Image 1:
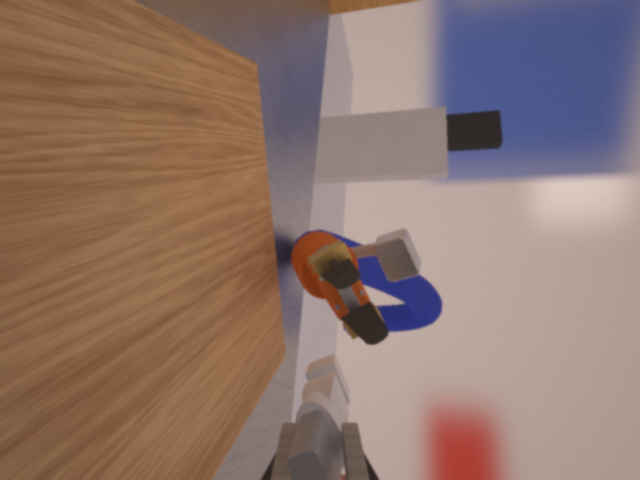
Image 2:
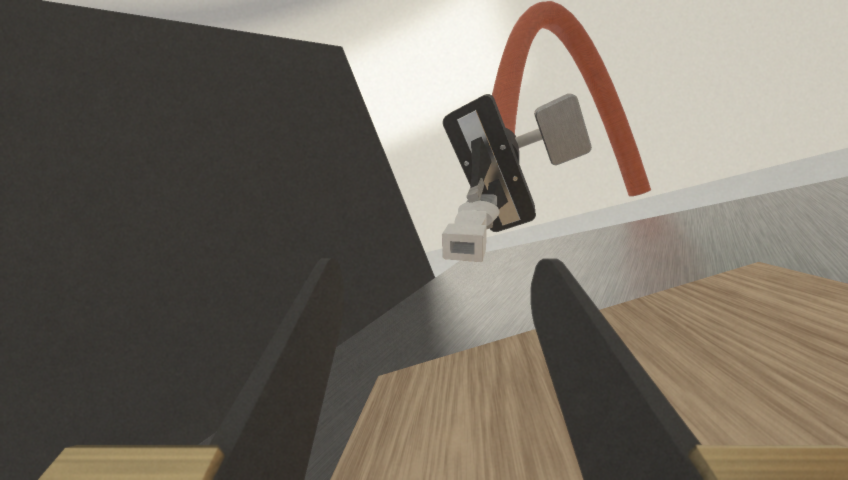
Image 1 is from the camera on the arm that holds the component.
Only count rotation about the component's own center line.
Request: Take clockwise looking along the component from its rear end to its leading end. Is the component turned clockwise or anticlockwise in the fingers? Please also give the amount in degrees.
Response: Anticlockwise, 23°

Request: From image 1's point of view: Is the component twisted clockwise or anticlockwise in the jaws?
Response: Anticlockwise

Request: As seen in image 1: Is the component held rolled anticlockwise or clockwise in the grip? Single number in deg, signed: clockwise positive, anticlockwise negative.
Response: -23

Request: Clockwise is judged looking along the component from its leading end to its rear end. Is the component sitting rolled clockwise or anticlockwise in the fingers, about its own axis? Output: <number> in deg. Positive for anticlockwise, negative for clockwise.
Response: -23
